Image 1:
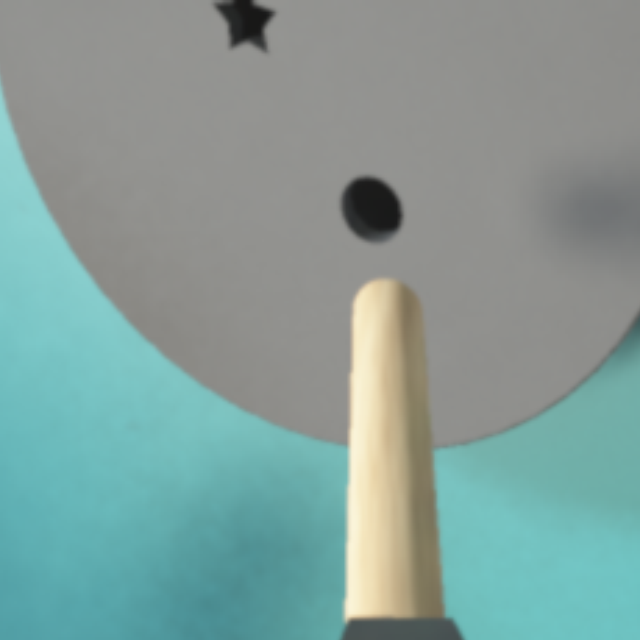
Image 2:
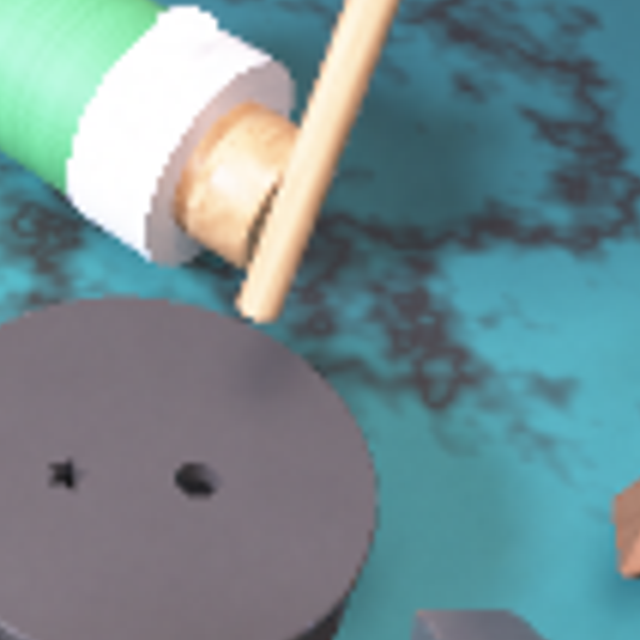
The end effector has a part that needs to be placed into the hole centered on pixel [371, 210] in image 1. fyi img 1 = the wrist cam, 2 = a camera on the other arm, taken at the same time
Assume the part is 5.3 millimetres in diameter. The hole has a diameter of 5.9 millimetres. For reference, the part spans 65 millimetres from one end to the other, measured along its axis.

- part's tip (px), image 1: (388, 313)
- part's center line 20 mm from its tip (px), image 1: (391, 428)
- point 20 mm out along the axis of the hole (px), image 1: (305, 284)
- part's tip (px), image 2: (258, 308)
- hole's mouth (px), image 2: (197, 480)
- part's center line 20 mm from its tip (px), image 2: (312, 164)
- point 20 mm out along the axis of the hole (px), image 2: (220, 381)
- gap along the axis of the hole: 25.5 mm
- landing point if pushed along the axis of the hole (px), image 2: (227, 439)
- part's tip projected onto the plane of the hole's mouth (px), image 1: (460, 214)

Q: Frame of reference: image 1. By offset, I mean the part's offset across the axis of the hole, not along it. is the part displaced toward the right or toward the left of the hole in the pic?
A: toward the right

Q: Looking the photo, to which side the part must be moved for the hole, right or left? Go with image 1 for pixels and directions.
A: Left

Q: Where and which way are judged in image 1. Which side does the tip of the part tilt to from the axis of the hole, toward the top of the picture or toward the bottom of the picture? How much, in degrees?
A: 1.5 degrees up

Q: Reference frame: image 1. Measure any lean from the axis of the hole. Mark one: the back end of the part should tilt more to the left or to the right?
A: left

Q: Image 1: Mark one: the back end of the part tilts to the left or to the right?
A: right

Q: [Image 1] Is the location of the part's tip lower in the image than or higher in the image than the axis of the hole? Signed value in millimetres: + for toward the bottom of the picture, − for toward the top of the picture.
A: 0.0

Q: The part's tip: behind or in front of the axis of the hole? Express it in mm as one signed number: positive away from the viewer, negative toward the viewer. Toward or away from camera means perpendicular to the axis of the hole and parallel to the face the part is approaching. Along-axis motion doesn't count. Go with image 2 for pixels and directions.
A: 8.1

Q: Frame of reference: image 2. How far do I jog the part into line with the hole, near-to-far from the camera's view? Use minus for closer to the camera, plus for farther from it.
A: -8.1 mm

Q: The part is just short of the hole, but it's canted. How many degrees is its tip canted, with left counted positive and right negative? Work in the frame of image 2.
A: +6.0°

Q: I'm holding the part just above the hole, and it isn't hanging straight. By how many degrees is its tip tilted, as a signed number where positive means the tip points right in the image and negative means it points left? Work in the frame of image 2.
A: -6.0°
